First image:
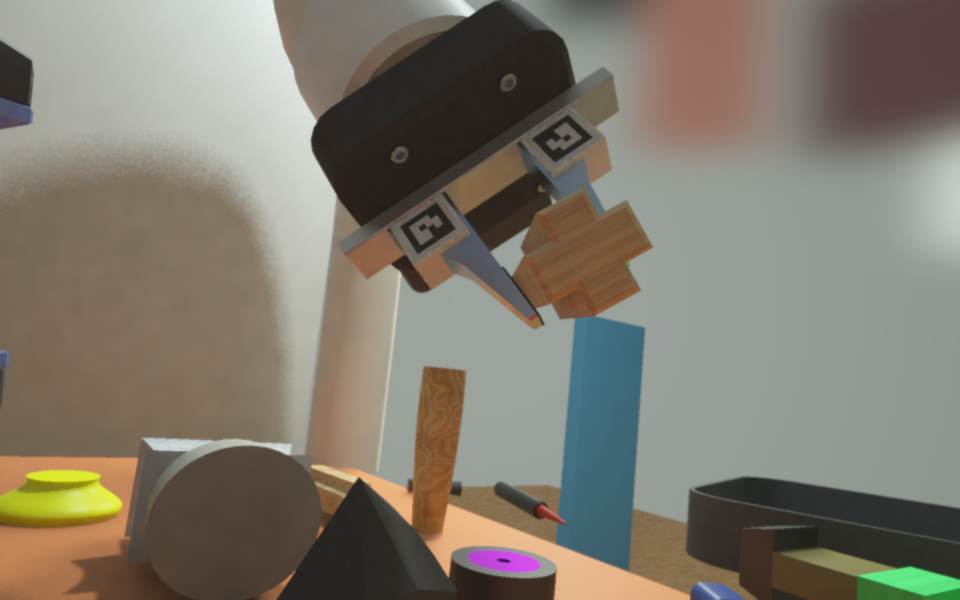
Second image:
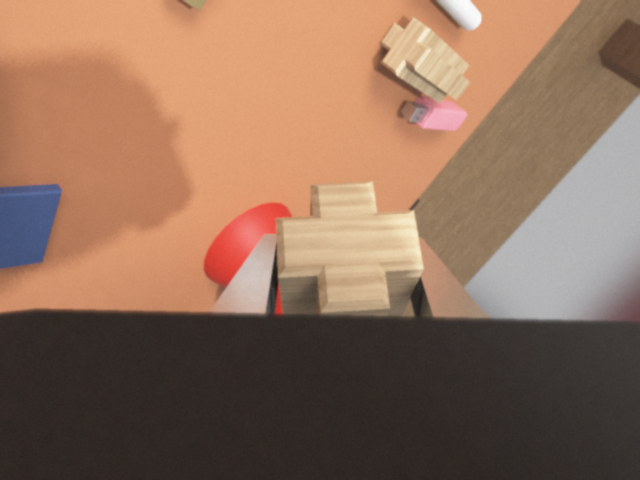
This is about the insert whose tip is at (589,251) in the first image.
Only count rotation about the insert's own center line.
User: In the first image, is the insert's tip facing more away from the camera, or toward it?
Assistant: Toward
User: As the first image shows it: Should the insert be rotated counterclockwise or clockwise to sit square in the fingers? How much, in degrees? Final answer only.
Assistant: Counterclockwise, 5 degrees
